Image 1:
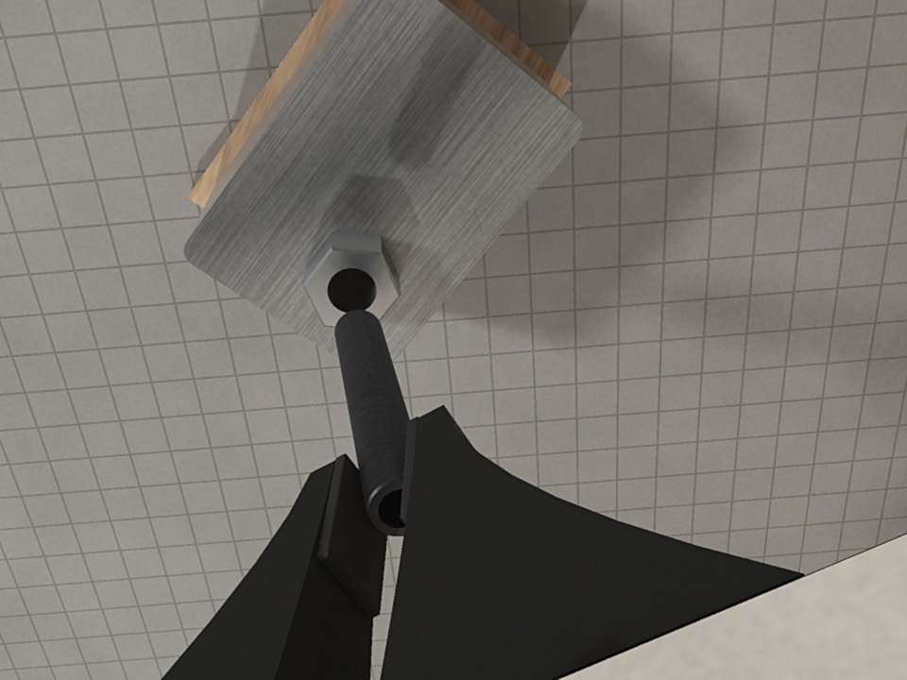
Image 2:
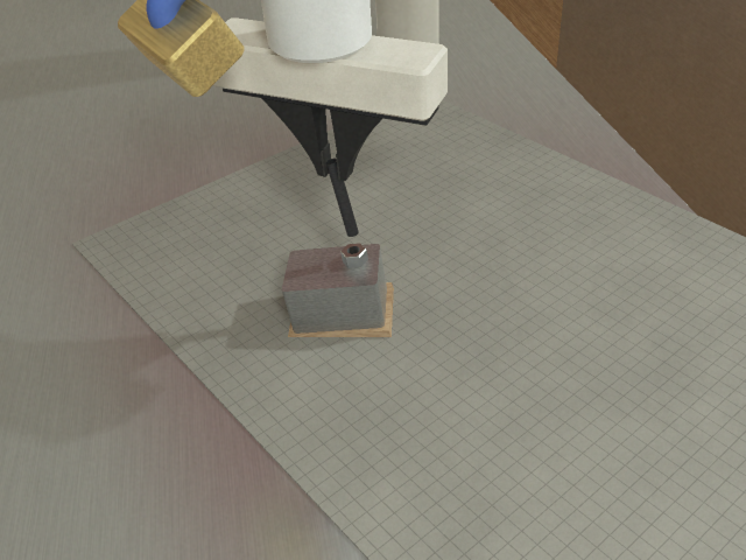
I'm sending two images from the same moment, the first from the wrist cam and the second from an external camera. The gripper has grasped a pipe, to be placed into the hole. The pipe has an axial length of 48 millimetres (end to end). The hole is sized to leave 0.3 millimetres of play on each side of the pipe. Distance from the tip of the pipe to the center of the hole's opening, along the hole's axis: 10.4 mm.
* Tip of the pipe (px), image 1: (358, 331)
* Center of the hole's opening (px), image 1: (352, 291)
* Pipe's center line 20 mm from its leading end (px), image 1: (372, 390)
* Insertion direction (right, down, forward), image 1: [-0.09, -0.43, 0.90]
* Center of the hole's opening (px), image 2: (353, 250)
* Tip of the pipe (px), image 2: (352, 233)
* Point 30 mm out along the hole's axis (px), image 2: (345, 207)
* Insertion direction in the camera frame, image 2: [0.14, 0.77, 0.62]
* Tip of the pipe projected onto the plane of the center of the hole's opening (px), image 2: (355, 247)
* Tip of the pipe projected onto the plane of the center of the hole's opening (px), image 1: (358, 304)
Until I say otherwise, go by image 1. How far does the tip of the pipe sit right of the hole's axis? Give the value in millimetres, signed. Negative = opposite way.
1.1
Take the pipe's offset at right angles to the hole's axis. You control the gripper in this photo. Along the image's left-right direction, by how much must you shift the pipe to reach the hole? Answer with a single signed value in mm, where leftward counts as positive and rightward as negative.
+1.1 mm
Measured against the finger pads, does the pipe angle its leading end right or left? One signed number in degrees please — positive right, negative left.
-11
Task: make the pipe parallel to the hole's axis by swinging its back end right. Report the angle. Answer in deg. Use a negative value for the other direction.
-5
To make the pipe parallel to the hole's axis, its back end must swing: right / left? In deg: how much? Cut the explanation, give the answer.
5 degrees left
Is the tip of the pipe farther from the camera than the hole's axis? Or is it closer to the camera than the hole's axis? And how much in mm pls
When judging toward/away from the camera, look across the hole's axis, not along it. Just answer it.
2.2 mm farther
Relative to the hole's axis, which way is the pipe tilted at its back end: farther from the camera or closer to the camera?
Closer
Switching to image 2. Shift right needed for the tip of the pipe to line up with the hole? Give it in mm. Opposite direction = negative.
-1.6
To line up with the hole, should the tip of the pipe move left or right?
Left
